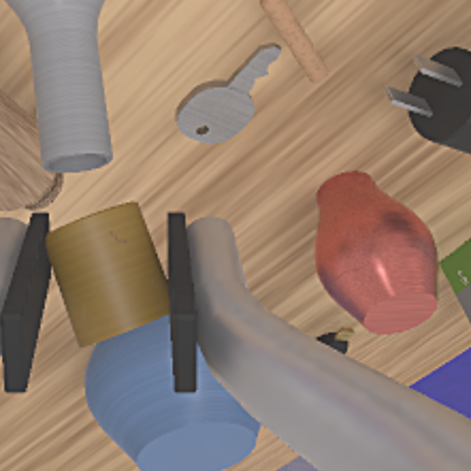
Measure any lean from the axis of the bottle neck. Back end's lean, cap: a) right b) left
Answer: a
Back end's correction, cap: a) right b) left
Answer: b
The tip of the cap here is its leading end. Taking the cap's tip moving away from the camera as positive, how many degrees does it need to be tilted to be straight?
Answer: 5.6°
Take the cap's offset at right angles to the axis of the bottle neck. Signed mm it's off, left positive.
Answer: -0.8 mm
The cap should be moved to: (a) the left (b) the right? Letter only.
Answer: a
